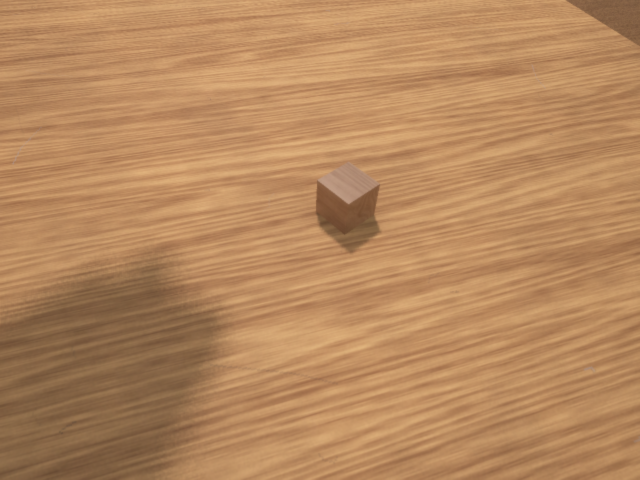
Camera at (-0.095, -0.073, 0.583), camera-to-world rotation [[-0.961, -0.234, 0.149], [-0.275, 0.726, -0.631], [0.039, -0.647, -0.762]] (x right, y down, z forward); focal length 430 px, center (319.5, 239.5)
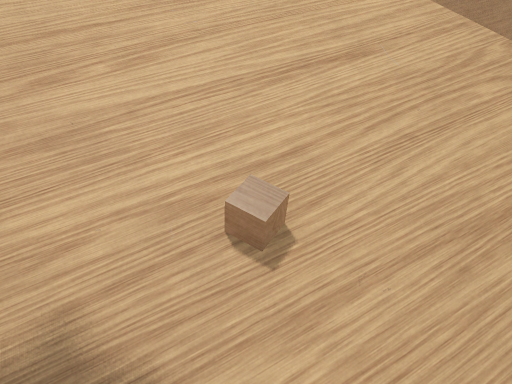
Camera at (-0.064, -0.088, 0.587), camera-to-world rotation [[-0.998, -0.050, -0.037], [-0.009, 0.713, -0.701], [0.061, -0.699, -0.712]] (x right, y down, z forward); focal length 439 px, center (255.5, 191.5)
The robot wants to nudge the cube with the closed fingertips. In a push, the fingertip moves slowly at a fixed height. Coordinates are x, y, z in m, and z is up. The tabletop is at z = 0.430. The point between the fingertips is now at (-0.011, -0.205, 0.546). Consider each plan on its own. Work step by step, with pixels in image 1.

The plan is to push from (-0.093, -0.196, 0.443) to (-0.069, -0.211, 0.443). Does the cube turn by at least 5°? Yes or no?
Center of mass: (346, 198)
Path: (382, 240) to (336, 204)
Looking along the push, its line passes 0.009 m left of the center of mass.
Pushing on the left turns it clockwise.
Answer: Yes

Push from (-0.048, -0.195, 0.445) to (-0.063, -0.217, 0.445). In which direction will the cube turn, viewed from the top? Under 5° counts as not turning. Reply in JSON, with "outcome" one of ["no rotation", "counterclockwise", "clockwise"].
Center of mass: (346, 198)
Path: (281, 215) to (328, 190)
Looking along the push, its line passes 0.005 m left of the center of mass.
Pushing on the left turns it clockwise.
Answer: {"outcome": "clockwise"}

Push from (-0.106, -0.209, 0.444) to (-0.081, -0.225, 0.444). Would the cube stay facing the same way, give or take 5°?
Center of mass: (346, 198)
Path: (415, 224) to (368, 189)
Looking along the push, its line passes 0.009 m right of the center of mass.
Pushing on the right turns it counterclockwise.
Answer: No.
